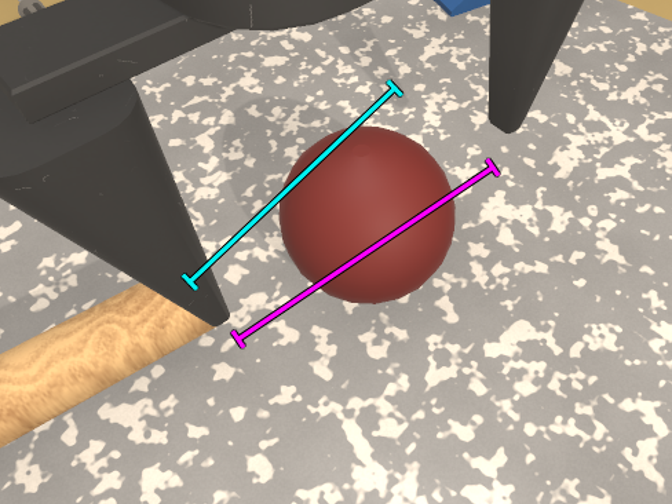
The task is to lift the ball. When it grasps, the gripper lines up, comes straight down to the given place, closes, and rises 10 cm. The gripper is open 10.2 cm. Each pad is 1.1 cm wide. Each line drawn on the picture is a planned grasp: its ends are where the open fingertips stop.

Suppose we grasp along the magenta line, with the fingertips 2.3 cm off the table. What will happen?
It's held firmly, and lifts cleanly.
